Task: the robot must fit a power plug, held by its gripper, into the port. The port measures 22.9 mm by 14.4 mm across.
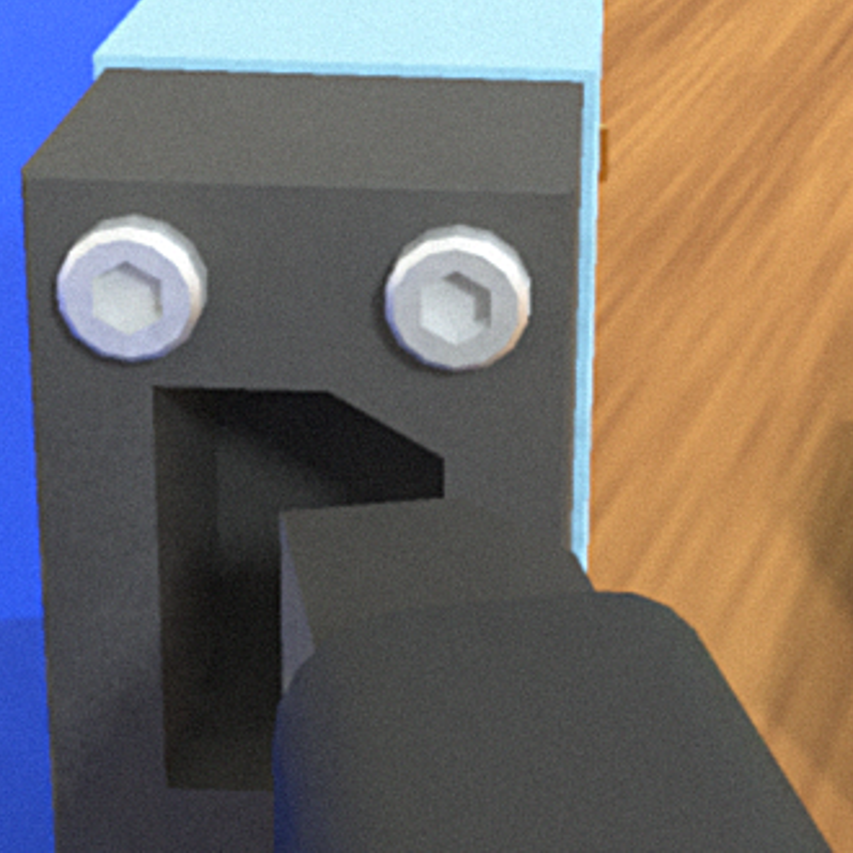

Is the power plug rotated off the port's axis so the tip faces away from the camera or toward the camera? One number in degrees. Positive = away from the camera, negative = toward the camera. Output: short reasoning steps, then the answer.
Tip at (430, 717)
10 mm back along its center line: (468, 832)
If it were straight, that would be at (408, 850)
The difference has a component of 24.6 px toward the camera
At about 20.18 px/mm, that's 24.6 / 20.18 = 1.2 mm
Its rear end leans asin(1.2 / 10) = 7° that way, so its tip points away from the camera
Final answer: +7
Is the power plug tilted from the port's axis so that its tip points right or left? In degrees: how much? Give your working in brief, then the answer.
Tip at (430, 717)
10 mm back along its center line: (468, 832)
If it were straight, that would be at (408, 850)
The difference has a component of 54.6 px right
At about 23.39 px/mm, that's 54.6 / 23.39 = 2.3 mm
Its rear end leans asin(2.3 / 10) = 13° that way, so its tip points left
Final answer: left, 13°
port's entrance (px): (301, 597)
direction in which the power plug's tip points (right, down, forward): [-0.25, -0.21, 0.95]
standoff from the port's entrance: 8.4 mm
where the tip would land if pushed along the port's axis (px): (445, 623)
